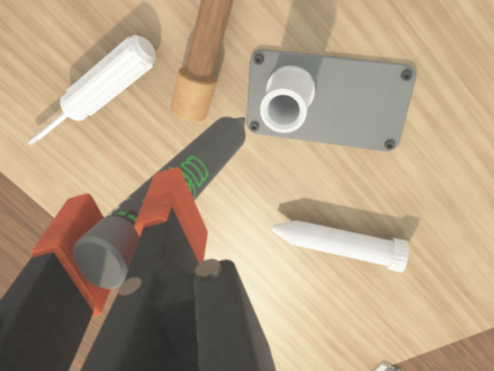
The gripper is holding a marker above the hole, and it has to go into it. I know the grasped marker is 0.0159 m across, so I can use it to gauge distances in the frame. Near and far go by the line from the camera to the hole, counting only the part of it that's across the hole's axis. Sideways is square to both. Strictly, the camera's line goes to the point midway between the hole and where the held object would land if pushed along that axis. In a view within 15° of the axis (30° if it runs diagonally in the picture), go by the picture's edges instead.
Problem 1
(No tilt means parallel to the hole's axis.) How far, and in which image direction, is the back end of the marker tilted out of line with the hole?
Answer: 7° to the left
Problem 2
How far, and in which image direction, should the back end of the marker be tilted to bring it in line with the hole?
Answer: 7° to the right
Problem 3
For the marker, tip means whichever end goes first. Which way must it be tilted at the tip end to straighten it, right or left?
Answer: left
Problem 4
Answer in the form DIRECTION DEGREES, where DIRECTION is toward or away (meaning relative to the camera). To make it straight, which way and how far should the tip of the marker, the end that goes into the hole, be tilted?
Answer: toward 2
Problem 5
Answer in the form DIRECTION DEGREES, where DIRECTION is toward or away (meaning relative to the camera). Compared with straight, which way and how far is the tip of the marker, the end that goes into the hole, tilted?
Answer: away 2
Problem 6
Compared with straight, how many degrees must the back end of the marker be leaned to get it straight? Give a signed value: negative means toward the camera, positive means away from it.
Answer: +2°
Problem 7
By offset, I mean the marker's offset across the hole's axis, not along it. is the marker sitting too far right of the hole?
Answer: no
